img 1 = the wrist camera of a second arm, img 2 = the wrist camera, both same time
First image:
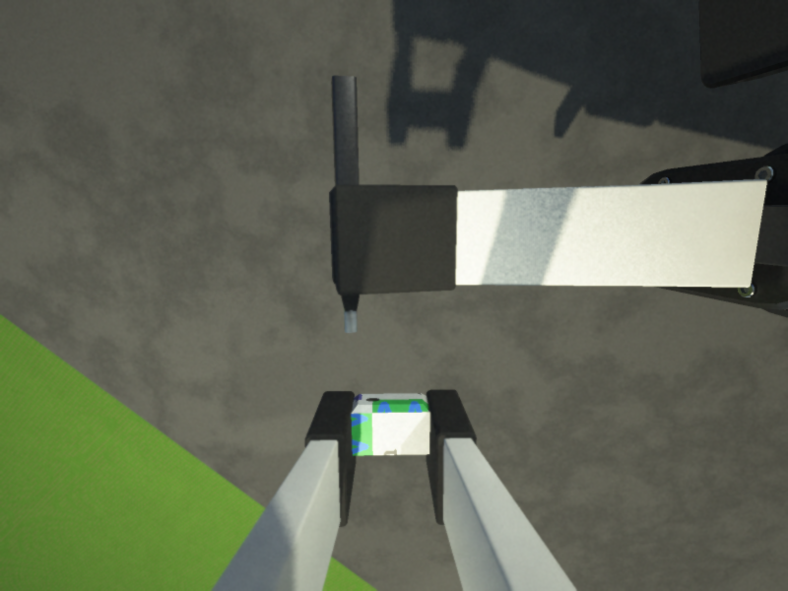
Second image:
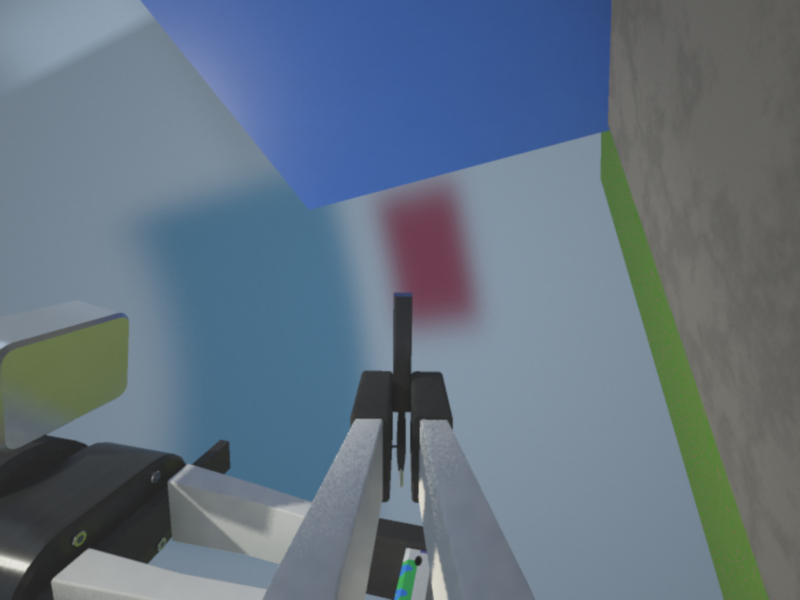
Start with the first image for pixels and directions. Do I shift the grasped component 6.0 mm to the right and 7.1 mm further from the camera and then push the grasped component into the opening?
No. Twist the grasped component 10.9° clockwise, as seen from its back end. Then make that move, and slide it straight in.
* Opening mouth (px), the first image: [372, 399]
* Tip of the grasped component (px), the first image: [351, 331]
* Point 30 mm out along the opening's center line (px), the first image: [371, 307]
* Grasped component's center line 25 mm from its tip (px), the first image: [348, 244]
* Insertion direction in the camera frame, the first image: [0.01, 0.98, 0.19]
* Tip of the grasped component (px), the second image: [400, 484]
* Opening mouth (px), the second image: [418, 560]
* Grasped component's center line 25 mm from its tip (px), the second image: [401, 417]
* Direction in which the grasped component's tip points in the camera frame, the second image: [-0.01, 0.98, 0.21]
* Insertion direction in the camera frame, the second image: [-0.01, 0.98, 0.21]
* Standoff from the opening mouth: 24.5 mm
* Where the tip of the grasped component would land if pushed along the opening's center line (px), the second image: [400, 544]
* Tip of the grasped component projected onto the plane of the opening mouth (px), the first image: [353, 411]
